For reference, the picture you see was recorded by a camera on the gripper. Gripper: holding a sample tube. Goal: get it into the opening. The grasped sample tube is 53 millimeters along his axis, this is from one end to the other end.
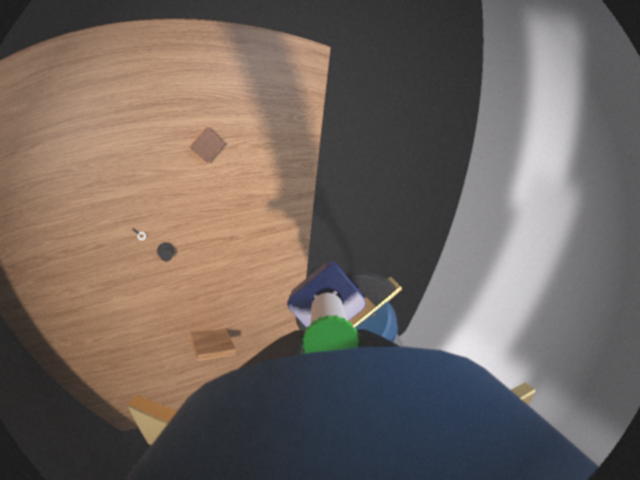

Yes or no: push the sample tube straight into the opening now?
Yes. It's lined up and straight, so push it straight in.
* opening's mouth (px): (326, 303)
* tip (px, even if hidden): (327, 307)
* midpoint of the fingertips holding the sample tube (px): (330, 334)
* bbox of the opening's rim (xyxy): [311, 289, 341, 317]
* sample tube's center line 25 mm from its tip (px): (328, 321)
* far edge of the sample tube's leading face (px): (328, 319)
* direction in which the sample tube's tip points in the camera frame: [0.01, -0.02, 1.00]
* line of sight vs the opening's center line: 19°
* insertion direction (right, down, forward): [0.01, -0.01, 1.00]
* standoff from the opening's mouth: 0.77 cm
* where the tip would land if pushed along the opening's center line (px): (326, 303)
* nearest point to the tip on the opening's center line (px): (327, 307)
